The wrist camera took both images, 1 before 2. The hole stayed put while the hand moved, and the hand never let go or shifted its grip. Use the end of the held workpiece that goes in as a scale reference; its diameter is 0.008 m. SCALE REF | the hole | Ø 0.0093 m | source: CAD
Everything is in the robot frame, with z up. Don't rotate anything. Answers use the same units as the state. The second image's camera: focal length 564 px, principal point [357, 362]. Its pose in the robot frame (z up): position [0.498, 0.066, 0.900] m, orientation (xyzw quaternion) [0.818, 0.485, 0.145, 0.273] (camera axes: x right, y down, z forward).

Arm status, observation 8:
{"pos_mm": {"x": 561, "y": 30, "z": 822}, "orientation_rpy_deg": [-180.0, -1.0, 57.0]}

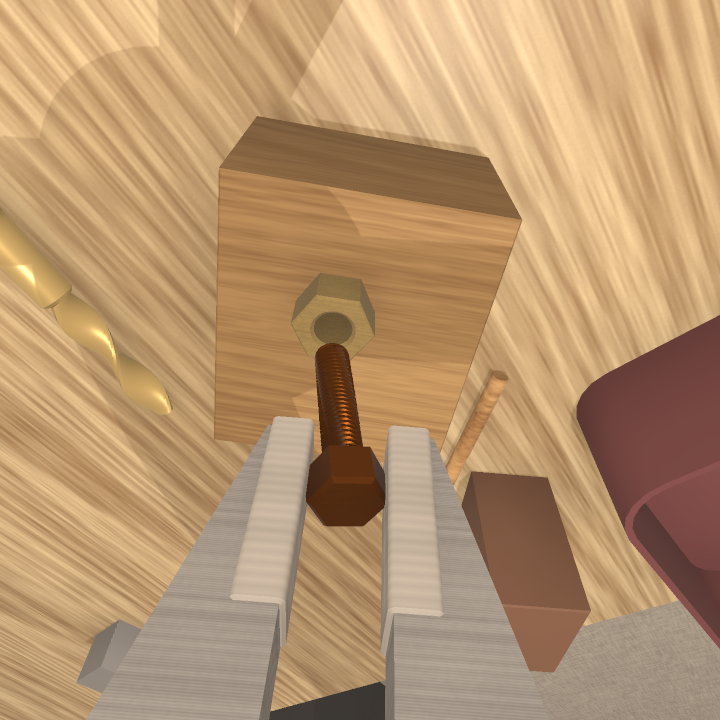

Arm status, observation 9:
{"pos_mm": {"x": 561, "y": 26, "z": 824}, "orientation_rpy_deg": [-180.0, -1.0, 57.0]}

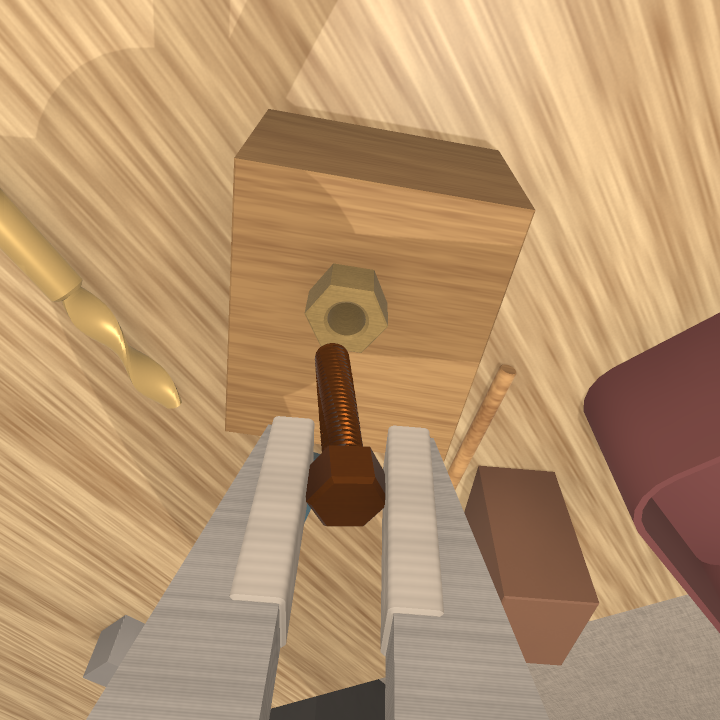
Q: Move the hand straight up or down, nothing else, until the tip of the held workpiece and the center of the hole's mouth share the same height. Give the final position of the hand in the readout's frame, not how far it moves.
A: {"x": 561, "y": 26, "z": 813}
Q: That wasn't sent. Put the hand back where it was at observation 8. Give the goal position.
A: {"x": 561, "y": 30, "z": 822}
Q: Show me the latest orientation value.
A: [-180.0, -1.0, 57.0]
